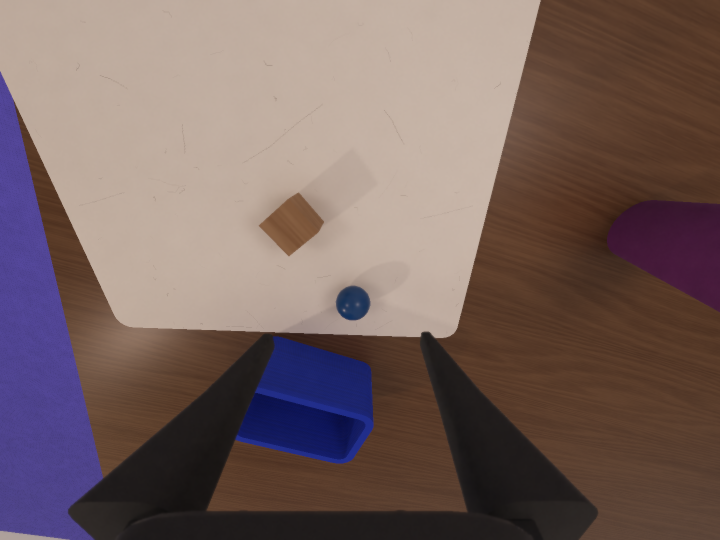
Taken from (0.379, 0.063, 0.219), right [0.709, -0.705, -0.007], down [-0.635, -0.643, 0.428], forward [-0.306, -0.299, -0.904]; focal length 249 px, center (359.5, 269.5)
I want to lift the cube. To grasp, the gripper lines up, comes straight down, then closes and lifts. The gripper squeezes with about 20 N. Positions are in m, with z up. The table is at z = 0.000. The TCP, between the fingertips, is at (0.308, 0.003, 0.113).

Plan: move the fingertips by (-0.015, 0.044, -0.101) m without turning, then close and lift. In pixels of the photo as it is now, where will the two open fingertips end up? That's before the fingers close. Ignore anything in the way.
(259, 243) and (350, 241)

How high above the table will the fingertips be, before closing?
0.012 m

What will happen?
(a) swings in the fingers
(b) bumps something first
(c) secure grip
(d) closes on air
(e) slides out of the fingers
e

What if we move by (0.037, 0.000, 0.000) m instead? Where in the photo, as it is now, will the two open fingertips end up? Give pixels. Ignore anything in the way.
(318, 299) and (479, 296)

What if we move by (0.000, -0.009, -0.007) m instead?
(289, 341) and (427, 339)
